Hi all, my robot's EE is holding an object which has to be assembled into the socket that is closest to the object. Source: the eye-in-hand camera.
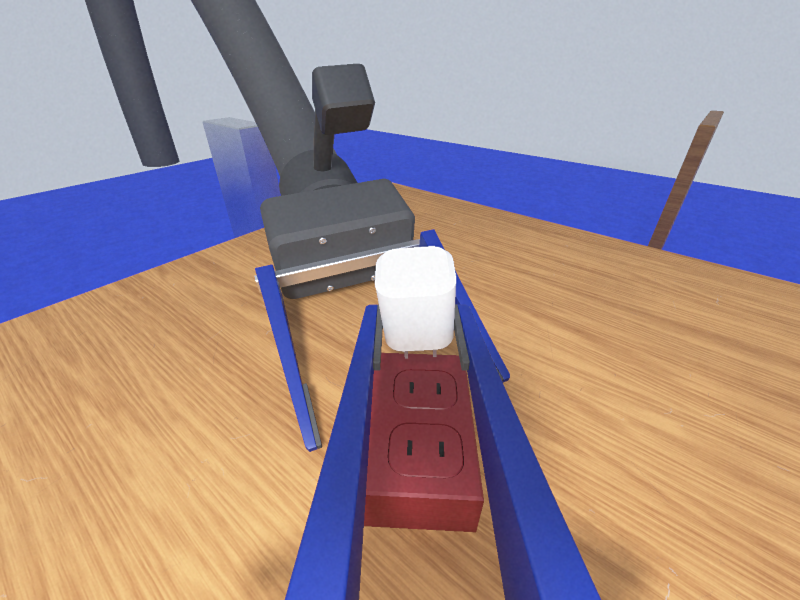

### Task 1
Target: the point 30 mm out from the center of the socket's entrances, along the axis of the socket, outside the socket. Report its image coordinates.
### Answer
(427, 339)

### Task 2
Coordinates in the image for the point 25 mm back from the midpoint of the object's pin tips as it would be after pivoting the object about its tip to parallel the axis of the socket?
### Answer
(422, 307)

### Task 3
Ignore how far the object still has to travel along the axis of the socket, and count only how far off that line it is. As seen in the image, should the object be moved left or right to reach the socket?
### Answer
Right

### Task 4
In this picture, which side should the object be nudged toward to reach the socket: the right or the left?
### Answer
It should be nudged toward the right.

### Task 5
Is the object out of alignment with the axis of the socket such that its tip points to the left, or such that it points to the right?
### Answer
right

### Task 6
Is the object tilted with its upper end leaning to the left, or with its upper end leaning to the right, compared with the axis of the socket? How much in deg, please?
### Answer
3 deg left

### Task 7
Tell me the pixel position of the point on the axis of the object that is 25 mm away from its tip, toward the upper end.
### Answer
(418, 317)

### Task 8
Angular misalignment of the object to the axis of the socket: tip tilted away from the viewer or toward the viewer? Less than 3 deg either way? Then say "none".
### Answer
away

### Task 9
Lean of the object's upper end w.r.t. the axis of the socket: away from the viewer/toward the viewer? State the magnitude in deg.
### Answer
13 deg toward

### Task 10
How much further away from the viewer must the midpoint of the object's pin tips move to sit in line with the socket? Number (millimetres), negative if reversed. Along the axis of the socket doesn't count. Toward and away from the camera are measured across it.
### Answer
-5.4

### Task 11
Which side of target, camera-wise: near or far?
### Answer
Far.

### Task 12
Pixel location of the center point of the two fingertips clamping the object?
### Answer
(417, 308)

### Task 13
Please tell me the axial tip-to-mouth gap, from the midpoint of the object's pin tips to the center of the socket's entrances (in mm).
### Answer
17.5

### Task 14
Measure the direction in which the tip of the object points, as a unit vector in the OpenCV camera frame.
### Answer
[0.08, 0.67, 0.73]

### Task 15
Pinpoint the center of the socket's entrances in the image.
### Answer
(425, 388)

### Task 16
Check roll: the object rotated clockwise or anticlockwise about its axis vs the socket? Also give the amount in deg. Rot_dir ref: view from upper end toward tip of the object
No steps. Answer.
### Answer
3 deg anticlockwise

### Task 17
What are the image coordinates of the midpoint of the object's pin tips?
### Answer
(420, 352)

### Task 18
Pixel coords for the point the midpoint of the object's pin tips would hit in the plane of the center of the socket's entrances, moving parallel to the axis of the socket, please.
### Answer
(419, 379)

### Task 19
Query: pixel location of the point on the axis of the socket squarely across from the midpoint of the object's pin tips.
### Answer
(426, 361)
